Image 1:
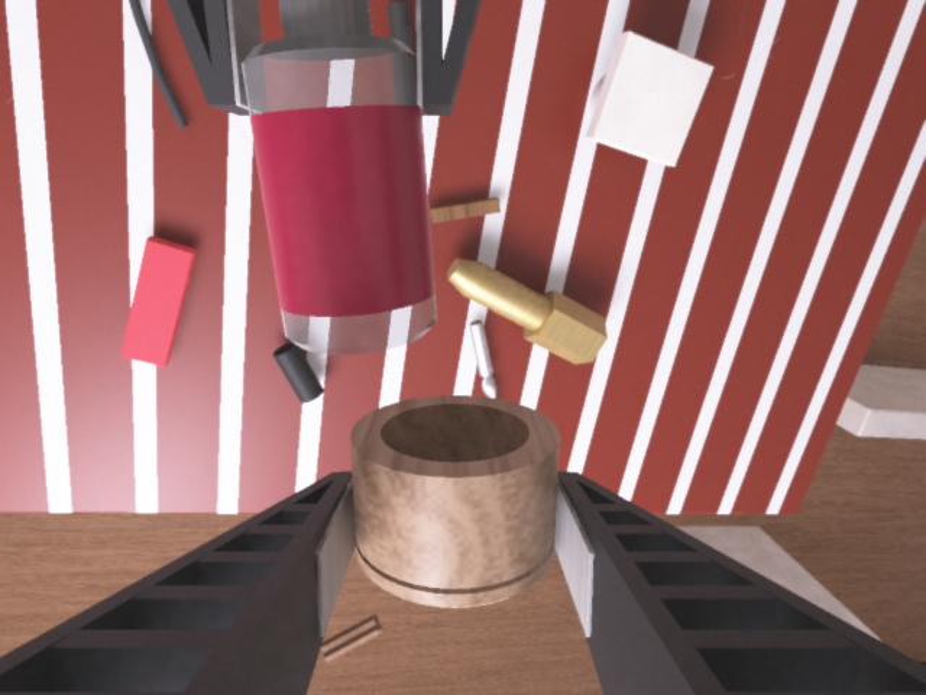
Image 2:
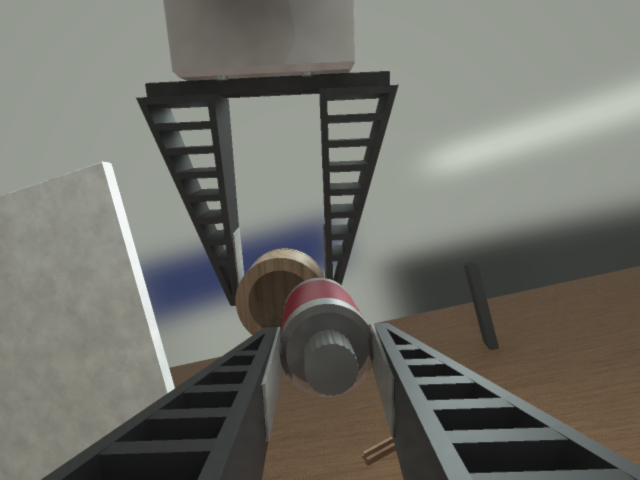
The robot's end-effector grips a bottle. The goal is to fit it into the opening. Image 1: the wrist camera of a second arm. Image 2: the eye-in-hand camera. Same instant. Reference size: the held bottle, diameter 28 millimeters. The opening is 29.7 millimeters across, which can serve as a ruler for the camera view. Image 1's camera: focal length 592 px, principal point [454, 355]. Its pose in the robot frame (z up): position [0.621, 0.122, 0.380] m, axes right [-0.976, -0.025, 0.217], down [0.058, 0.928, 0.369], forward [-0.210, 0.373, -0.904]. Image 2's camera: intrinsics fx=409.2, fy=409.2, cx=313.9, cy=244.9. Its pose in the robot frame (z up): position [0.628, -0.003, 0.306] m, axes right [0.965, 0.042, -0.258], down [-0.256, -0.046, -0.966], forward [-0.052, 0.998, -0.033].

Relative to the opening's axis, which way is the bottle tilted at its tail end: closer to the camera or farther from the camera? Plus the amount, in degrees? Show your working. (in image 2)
Leading end at [318, 311]
50 mm back along its center line: [328, 355]
If it were straight, that would be at [318, 367]
The difference has a component of 12.4 px closer to the camera
At about 3.36 px/mm, that's 12.4 / 3.36 = 3.7 mm
Its tail end leans asin(3.7 / 50) = 4° that way, so its leading end points farther from the camera
So: 4 degrees closer

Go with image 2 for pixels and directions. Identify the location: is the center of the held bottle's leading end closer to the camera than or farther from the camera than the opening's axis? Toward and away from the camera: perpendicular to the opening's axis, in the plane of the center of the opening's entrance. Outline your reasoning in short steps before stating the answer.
Image 2: leading end at [318, 311], opening at [280, 302]
Image 1: leading end at [363, 333], opening at [454, 429]
Let g be the gap along the axis, d the offset away from image 2's camera, and s the offset to the right in image 2
s ≈ 16.4 mm
In image 2 it looks -1.1 mm out along the axis: 0.3 g + 0.94 d - 0.14 s = -1.1
In image 1 it looks 17.8 mm out along the axis: 0.92 g + 0.38 d + 0.08 s = 17.8
Solving: g = 20.0 mm, d = -5.1 mm
So: Closer

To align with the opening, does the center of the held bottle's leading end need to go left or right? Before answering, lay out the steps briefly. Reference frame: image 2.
Leading end at [318, 311], opening at [280, 302]
Gap along the axis ≈ 20.0 mm
Pushed straight in, it lands at [318, 297]
Its miss has a component of 36.5 px right
Scale that way ≈ 2.22 px/mm
Offset = 36.5 / 2.22 = 16.4 mm
So: Left

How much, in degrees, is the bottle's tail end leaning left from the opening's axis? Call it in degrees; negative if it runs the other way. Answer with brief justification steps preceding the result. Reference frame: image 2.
Leading end at [318, 311]
50 mm back along its center line: [328, 355]
If it were straight, that would be at [318, 367]
The difference has a component of 8.3 px right
At about 3.55 px/mm, that's 8.3 / 3.55 = 2.3 mm
Its tail end leans asin(2.3 / 50) = 3° that way, so its leading end points left
So: -3

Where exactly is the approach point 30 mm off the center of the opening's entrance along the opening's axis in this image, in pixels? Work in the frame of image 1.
[454, 279]

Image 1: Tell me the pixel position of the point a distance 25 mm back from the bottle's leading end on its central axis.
[347, 196]

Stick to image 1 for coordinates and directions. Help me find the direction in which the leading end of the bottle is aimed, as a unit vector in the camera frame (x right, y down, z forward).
[0.06, 0.94, 0.33]

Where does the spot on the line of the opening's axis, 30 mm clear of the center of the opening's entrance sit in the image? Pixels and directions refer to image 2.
[273, 325]

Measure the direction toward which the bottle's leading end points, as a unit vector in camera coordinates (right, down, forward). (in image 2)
[-0.05, -0.09, 0.99]

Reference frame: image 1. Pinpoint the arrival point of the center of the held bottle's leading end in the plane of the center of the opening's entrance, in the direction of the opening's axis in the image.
[367, 433]
